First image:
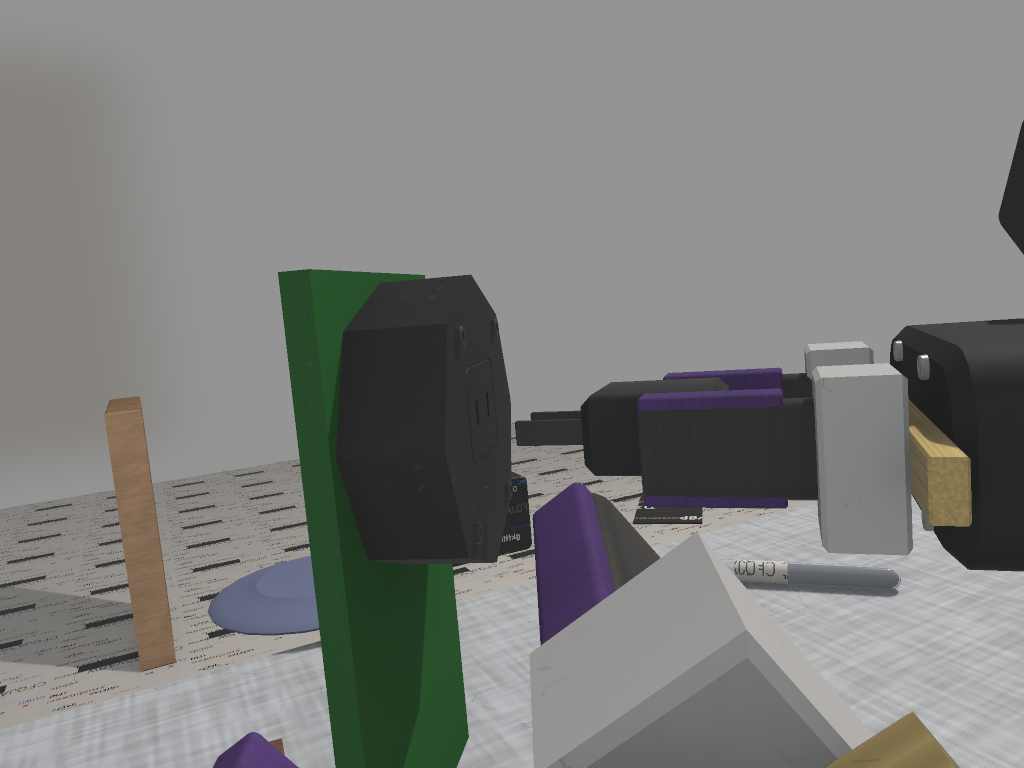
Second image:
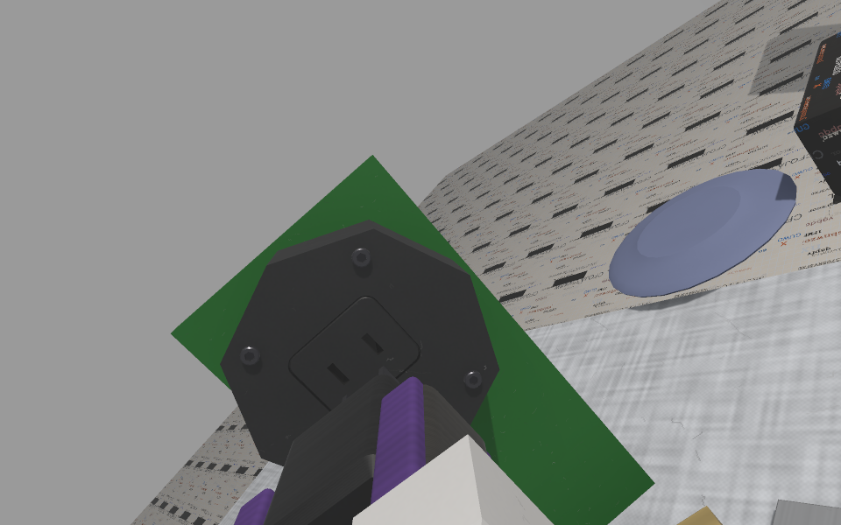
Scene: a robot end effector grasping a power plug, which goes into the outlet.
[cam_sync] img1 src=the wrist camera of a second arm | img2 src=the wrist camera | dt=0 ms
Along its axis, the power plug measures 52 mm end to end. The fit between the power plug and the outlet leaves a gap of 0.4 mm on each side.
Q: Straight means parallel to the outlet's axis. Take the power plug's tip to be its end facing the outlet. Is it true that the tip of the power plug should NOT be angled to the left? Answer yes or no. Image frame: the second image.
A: no

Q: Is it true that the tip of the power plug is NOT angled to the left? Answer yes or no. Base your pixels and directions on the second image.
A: yes

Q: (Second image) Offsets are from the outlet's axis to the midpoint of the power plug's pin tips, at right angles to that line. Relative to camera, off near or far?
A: Far

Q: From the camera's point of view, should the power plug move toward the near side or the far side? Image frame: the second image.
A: Toward the near side.

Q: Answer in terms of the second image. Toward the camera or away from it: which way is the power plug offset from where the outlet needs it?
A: Away

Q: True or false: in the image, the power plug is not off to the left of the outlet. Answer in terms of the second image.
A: True

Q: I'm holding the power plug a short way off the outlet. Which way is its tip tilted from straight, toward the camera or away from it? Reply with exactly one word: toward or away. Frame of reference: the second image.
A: toward
